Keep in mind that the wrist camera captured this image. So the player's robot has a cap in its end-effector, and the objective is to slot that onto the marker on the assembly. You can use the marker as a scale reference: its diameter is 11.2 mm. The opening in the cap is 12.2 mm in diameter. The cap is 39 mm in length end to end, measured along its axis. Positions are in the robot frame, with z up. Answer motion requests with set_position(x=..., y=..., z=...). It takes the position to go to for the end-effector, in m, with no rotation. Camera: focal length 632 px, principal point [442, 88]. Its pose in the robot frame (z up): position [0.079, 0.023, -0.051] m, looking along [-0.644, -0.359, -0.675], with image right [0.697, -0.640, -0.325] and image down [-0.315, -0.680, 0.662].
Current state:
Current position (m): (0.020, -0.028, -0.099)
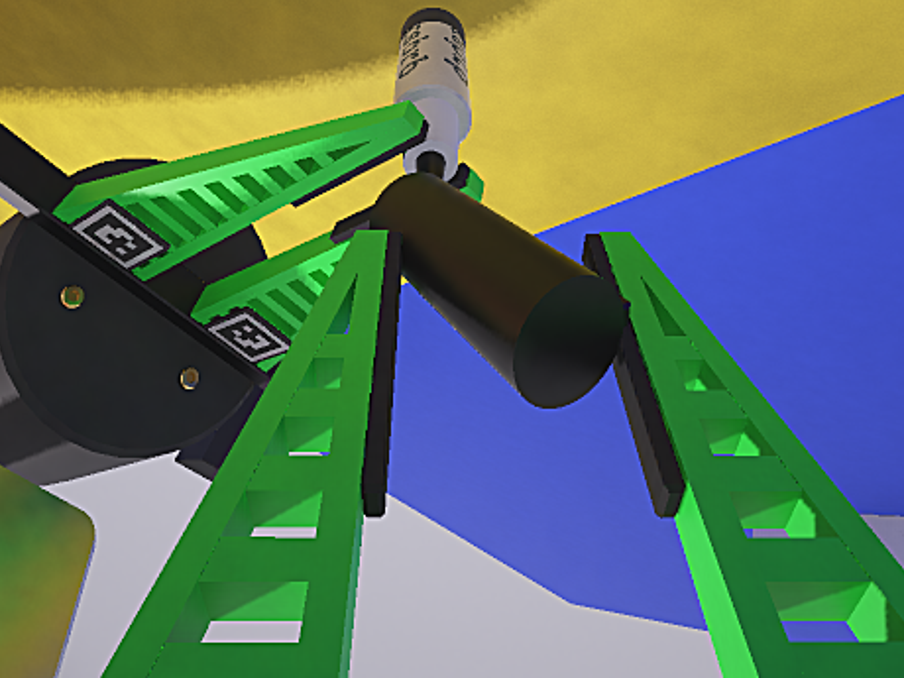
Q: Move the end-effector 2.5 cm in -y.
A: set_position(x=0.020, y=-0.053, z=-0.099)
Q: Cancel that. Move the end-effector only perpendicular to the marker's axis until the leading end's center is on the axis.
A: set_position(x=0.022, y=-0.030, z=-0.100)
